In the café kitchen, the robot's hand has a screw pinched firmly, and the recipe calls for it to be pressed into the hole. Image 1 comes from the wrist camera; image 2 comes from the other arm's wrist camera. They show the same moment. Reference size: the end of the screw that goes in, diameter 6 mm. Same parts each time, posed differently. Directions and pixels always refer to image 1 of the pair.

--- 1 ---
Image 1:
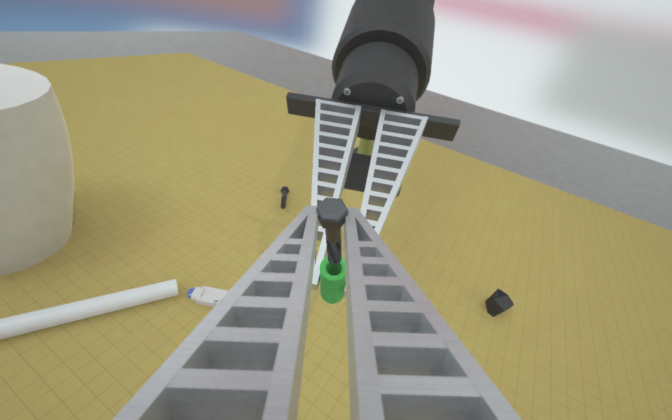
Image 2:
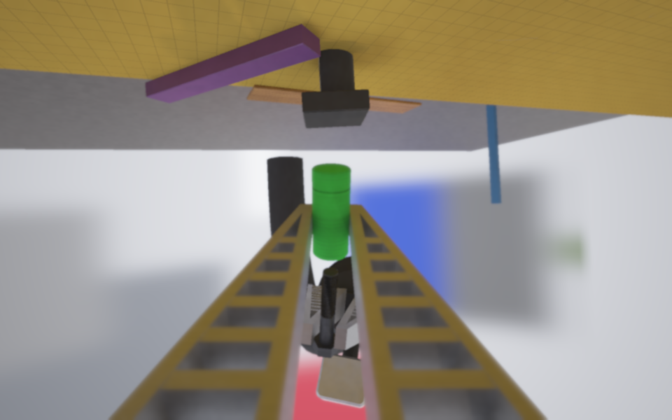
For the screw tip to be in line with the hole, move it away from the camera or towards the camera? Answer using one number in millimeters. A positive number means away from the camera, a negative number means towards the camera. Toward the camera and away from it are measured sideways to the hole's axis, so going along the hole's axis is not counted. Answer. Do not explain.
-0.1
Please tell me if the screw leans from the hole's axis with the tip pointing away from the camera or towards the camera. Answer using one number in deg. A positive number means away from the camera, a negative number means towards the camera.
2
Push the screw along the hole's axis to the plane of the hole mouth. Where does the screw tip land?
(334, 266)

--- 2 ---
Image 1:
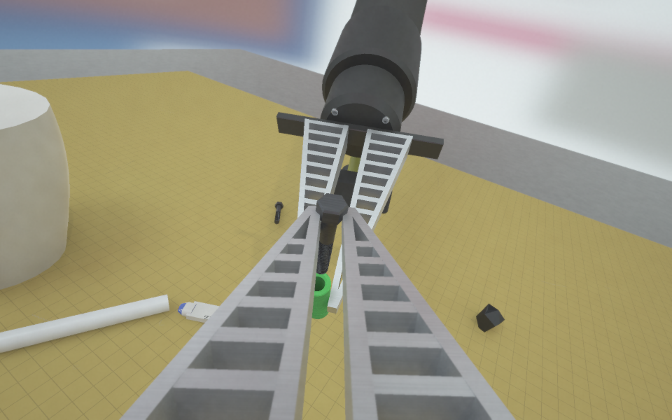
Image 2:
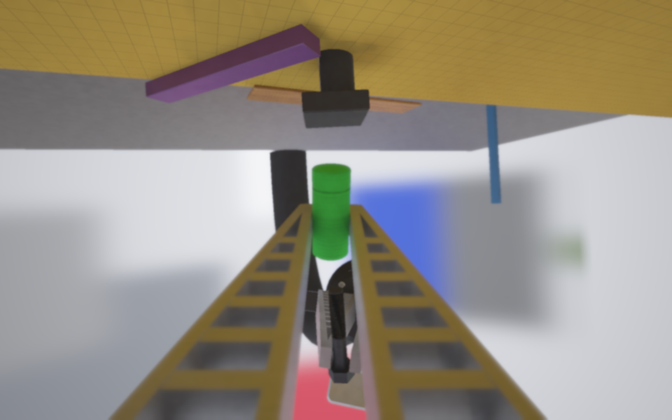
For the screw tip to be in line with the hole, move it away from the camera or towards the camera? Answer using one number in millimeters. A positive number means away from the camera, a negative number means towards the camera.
1.5
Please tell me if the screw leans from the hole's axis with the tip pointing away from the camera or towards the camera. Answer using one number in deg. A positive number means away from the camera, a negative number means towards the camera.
-7
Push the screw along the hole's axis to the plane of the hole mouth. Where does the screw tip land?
(321, 285)

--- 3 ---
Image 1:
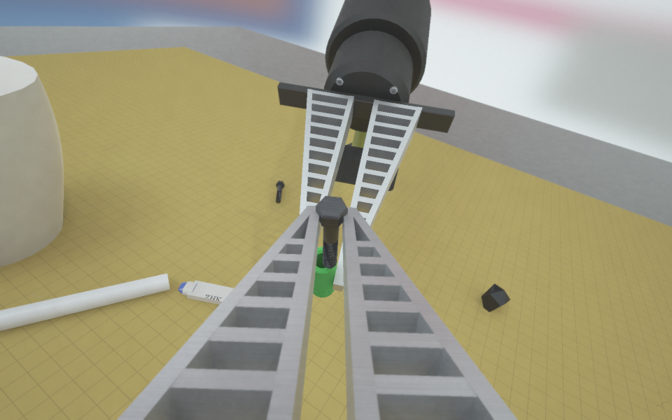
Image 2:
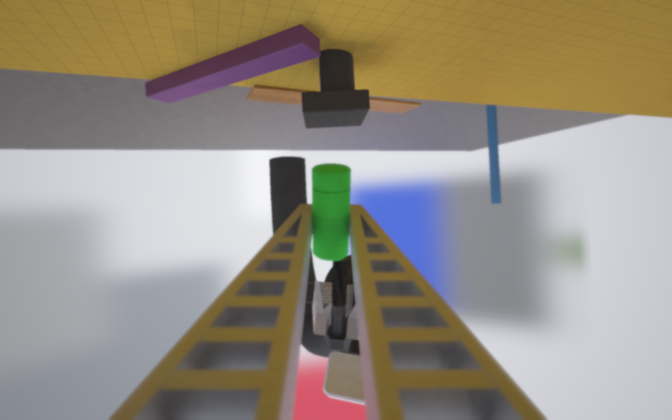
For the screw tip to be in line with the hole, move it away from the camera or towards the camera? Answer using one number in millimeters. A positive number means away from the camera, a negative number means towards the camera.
2.8
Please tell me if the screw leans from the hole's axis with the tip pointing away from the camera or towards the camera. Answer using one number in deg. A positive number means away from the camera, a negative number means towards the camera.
-3
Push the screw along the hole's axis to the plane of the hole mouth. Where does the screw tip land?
(329, 265)

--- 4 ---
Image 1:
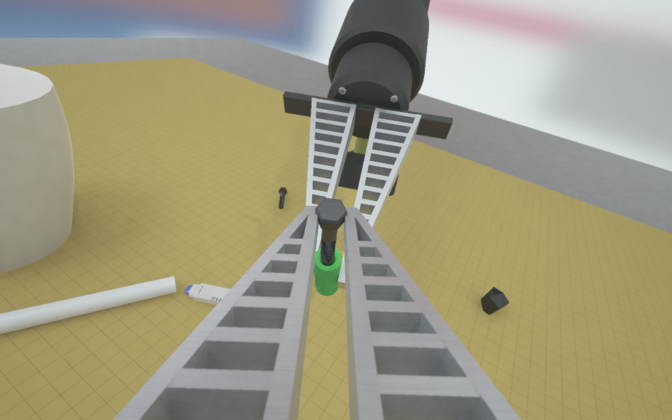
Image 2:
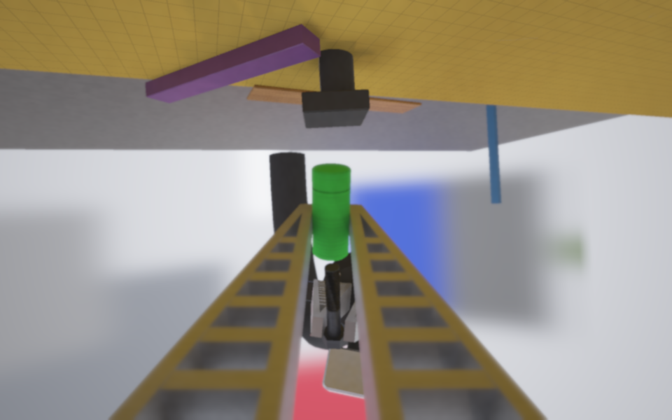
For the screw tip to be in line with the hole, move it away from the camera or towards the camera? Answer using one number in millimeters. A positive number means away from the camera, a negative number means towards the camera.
4.1
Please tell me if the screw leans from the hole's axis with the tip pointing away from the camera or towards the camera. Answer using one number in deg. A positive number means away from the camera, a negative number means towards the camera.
4
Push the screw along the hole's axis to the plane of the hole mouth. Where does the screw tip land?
(326, 266)

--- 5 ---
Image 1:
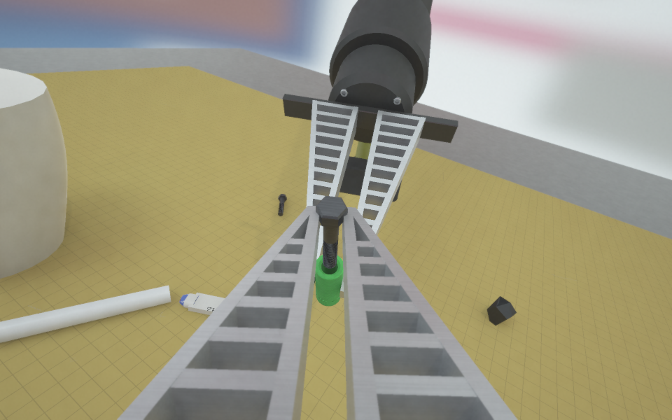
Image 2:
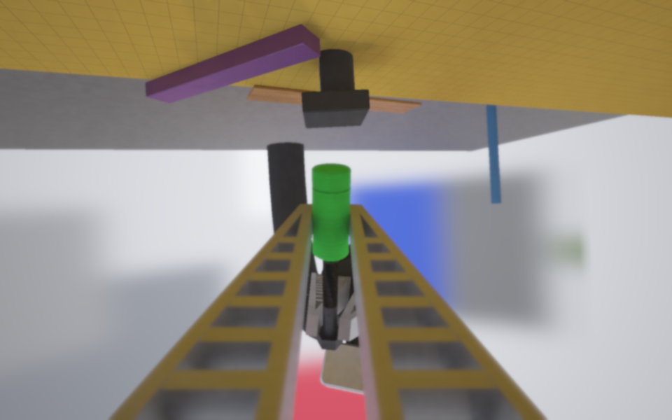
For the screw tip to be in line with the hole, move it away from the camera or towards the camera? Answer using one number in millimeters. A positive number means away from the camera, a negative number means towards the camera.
0.0
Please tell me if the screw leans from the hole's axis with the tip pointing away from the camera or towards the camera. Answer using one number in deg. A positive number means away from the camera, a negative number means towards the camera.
0
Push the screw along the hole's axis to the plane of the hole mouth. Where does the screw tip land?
(329, 265)

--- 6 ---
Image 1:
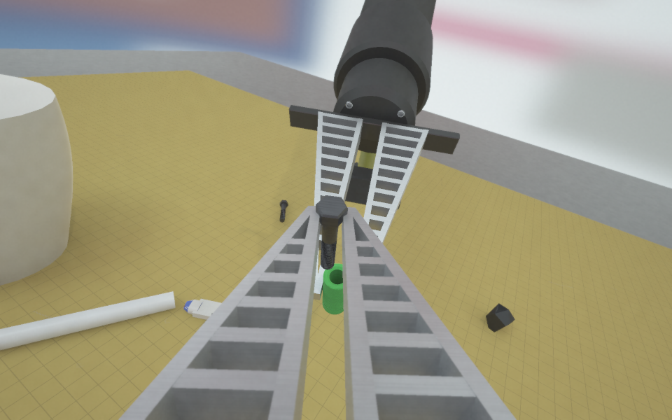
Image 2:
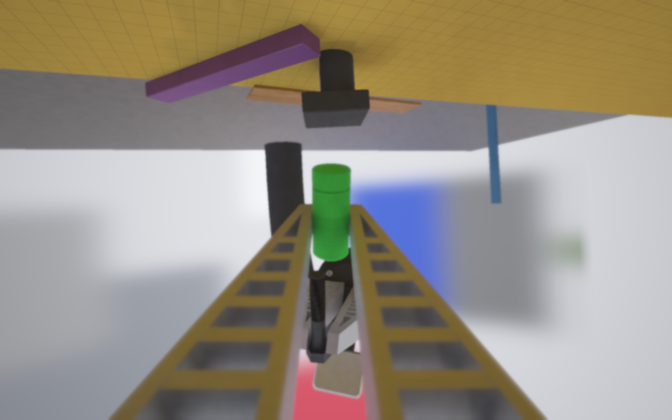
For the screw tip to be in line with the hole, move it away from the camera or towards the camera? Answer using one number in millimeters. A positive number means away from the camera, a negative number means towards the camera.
-0.5
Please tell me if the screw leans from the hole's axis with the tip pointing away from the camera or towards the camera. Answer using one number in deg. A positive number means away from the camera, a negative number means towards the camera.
-1
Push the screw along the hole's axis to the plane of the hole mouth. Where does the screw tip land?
(326, 273)
